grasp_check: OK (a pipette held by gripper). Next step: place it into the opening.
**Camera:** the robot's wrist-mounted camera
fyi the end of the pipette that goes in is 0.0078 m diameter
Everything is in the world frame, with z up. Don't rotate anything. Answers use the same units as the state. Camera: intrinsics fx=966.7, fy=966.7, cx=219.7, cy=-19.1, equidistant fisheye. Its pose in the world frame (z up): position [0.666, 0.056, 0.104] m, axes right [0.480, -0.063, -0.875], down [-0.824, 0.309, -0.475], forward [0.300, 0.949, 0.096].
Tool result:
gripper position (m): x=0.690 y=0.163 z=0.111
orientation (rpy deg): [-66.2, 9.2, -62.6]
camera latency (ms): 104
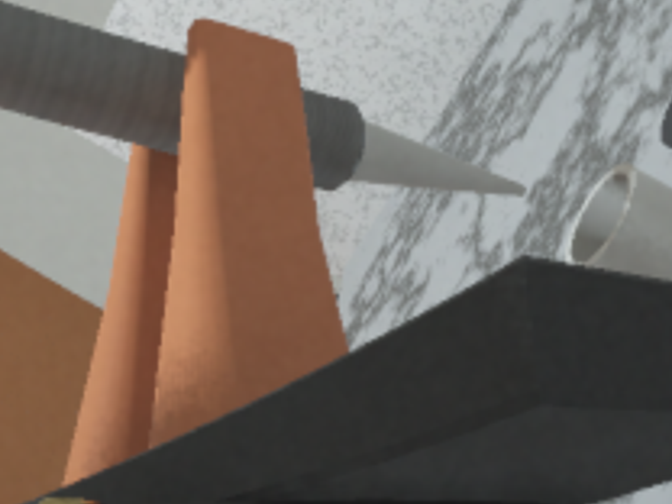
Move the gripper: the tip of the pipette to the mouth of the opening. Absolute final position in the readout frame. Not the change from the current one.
x=0.692 y=0.164 z=0.099
